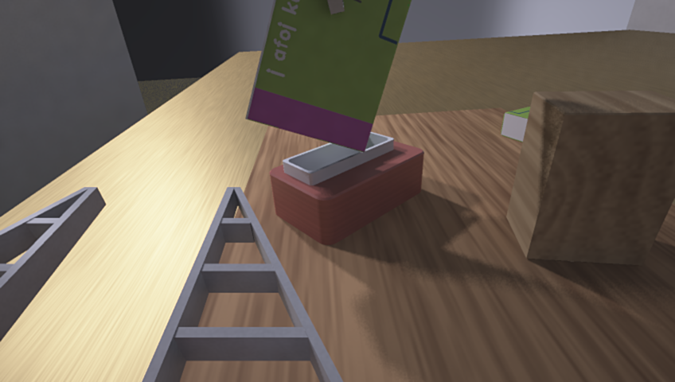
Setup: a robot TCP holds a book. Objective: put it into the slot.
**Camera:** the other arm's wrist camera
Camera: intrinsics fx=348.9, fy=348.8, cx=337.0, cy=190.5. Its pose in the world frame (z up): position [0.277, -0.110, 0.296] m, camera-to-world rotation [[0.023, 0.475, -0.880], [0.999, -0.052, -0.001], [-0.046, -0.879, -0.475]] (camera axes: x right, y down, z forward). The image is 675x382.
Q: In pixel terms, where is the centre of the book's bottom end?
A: (305, 134)
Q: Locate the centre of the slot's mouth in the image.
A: (341, 149)
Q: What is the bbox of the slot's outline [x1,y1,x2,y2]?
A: [285, 131, 391, 172]
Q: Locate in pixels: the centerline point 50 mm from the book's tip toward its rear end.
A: (333, 34)
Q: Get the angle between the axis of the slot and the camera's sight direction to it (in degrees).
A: 68°
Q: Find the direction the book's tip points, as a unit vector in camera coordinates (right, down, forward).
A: [-0.28, 0.94, 0.18]
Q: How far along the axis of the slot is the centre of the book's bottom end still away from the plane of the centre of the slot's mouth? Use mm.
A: 15 mm
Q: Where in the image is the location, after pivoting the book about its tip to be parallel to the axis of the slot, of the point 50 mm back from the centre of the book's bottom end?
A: (295, 26)
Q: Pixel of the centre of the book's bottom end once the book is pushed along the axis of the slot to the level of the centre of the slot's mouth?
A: (308, 161)
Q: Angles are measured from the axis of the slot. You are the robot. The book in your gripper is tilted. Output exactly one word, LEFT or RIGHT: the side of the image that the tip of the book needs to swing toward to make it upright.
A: RIGHT
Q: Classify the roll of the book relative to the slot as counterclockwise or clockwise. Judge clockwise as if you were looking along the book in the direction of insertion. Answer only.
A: Clockwise
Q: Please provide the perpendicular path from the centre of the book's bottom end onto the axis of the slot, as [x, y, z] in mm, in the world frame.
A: [-14.9, 18.1, 0.0]
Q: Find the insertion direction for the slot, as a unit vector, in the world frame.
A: [0.00, 0.00, -1.00]
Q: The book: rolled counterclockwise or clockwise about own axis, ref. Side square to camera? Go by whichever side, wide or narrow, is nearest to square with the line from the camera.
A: Counterclockwise
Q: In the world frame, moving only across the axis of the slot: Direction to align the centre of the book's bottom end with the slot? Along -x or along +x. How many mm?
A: -x, 15 mm
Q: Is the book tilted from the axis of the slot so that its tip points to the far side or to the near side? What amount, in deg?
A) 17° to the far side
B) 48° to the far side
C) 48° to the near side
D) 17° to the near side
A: D
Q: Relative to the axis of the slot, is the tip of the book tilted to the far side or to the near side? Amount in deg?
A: Near side, 17°
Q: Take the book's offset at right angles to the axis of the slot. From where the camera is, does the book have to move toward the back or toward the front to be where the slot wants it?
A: back
